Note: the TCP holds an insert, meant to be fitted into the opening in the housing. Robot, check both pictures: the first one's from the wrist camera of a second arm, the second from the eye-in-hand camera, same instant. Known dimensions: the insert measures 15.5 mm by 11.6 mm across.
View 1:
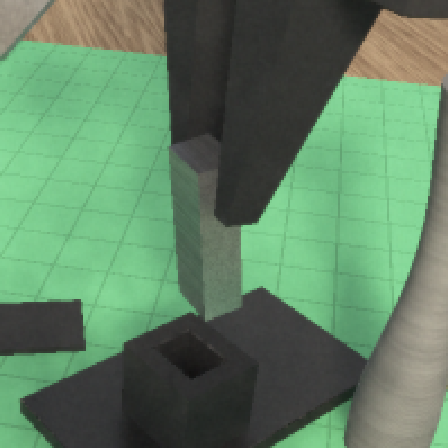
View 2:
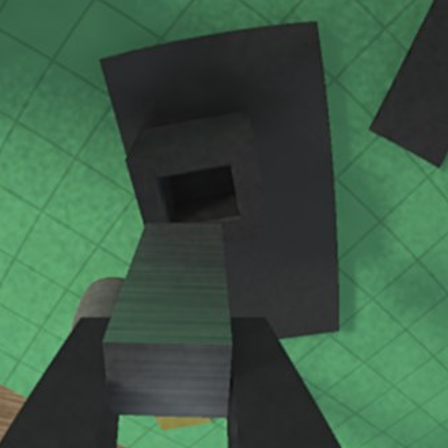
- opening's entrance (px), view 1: [190, 353]
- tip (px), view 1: [209, 298]
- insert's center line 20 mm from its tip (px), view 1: [207, 240]
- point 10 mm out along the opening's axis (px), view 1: [192, 327]
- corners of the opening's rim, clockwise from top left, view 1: [153, 346], [188, 329], [226, 360], [191, 378]
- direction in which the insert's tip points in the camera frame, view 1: [0.07, 0.72, 0.69]
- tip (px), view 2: [183, 249]
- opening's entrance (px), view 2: [200, 197]
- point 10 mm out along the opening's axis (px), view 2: [199, 214]
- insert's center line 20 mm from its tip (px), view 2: [178, 291]
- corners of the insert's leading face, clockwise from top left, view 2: [145, 223], [221, 224], [219, 275], [147, 273]
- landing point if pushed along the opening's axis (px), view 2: [186, 208]
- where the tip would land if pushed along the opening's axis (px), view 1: [203, 357]
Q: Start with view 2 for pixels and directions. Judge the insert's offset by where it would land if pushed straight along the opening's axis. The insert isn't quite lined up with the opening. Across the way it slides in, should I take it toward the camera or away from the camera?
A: toward
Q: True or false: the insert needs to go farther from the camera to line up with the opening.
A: False
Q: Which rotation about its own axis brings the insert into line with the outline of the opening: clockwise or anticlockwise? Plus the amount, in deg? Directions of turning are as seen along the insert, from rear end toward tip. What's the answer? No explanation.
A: 12 deg anticlockwise
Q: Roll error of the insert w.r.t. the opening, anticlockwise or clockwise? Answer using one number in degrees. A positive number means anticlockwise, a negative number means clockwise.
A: -12
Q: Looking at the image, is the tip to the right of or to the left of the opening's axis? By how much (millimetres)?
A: 3 mm left
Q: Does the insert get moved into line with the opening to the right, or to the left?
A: right
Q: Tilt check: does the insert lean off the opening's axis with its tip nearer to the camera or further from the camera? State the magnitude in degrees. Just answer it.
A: 7 deg further
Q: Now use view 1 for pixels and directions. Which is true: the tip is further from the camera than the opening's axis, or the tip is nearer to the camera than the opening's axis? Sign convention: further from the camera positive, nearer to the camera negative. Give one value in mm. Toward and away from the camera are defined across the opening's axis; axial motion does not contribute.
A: -1
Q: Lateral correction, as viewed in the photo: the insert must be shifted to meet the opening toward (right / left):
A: Left
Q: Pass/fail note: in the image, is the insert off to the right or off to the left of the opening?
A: Off to the right
